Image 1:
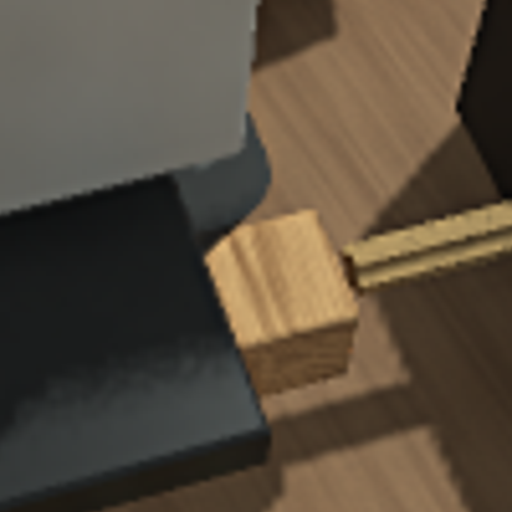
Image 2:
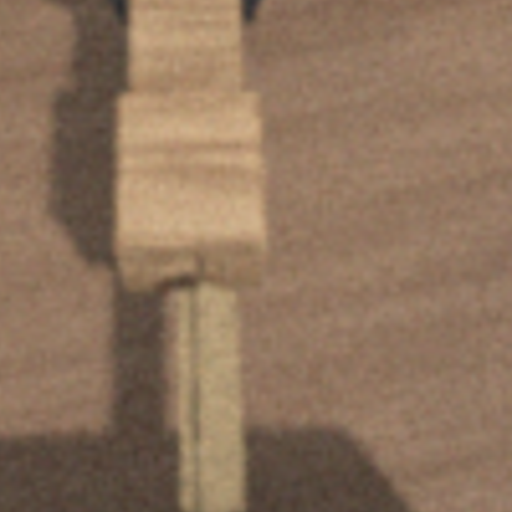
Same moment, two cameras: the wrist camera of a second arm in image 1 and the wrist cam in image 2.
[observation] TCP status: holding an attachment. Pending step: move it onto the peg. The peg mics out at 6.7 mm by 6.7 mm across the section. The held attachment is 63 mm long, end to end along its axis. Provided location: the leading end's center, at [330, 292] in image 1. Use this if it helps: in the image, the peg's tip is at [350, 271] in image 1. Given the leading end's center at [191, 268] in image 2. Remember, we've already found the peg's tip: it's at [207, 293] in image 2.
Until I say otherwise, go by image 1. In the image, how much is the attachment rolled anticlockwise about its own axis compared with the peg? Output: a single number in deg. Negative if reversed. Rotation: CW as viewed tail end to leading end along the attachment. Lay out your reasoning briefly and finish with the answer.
Across its leading end, its midline runs from [307, 239] to [353, 348]
Matched to the peg, that would run from [307, 239] to [353, 348]
So it's rolled about 0°
Final answer: 0
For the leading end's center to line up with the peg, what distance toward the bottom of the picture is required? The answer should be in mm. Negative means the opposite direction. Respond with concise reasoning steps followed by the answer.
Leading end at [330, 292], peg at [350, 271]
Gap along the axis ≈ 3.4 mm
Pushed straight on, it lands at [354, 286]
Its miss has a component of 15.2 px toward the bottom of the picture
Scale that way ≈ 7.51 px/mm
Offset = 15.2 / 7.51 = 2.0 mm
Final answer: -2.0
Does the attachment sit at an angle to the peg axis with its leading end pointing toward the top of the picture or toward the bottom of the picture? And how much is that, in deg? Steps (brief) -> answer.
Leading end at [330, 292]
10 mm back along its center line: [259, 311]
If it were straight, that would be at [259, 311]
The difference has a component of 0.0 px toward the bottom of the picture
At about 7.59 px/mm, that's 0.0 / 7.59 = 0.0 mm
Its tail end leans asin(0.0 / 10) = 0° that way
Final answer: 0°
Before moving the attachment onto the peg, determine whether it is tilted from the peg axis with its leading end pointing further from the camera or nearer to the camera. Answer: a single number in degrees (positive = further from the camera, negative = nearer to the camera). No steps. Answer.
0
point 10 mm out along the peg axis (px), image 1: [279, 290]
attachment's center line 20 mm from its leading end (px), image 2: [188, 116]
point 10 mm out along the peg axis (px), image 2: [205, 212]
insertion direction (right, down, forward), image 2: [0.03, 0.89, -0.46]
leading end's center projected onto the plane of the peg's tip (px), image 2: [192, 296]
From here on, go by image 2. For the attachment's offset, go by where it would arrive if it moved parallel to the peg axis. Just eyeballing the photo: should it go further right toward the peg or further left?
It should go further right.
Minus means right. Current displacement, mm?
1.7 mm
